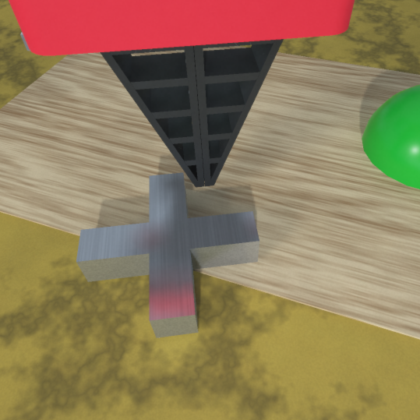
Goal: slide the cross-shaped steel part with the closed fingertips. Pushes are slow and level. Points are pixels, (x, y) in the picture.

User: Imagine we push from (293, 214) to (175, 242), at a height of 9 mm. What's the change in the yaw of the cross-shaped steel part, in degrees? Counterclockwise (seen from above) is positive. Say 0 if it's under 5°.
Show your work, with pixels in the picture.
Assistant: In the picture, it goes mostly left.
The center of mass is at (171, 246).
The push's line passes through the center of mass.
Pushing left, through the center of mass, slides it with almost no turn.
Answer: 0
